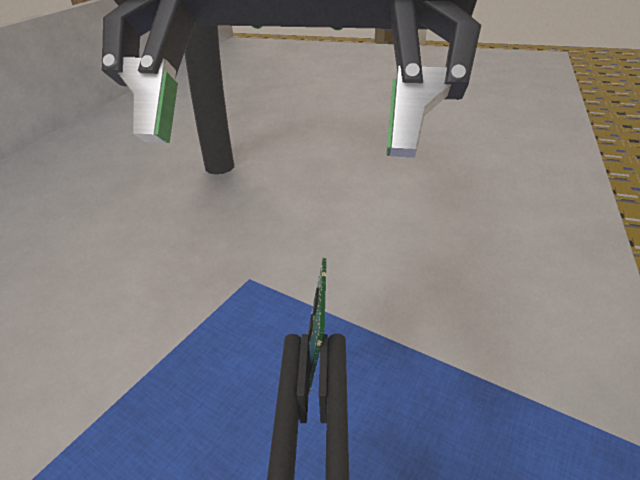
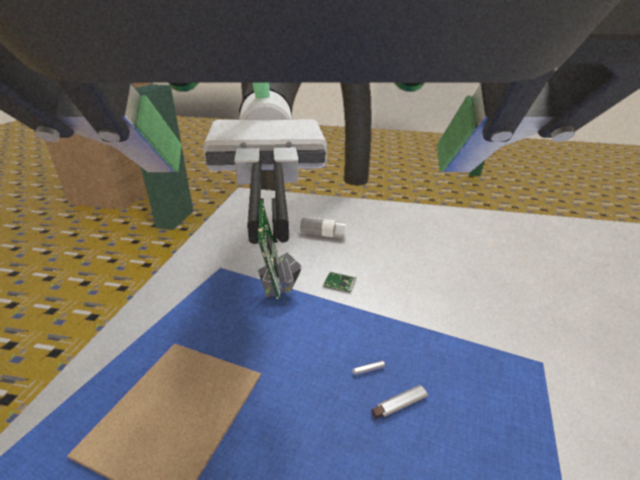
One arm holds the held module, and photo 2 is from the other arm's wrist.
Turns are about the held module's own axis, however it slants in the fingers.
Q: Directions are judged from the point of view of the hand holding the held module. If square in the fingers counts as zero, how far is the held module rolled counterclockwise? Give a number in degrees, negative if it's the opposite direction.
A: -11

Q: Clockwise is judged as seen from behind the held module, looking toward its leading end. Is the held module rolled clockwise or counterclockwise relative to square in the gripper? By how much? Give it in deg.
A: 11° clockwise

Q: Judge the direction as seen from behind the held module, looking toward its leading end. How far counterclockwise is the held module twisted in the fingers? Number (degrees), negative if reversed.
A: -11
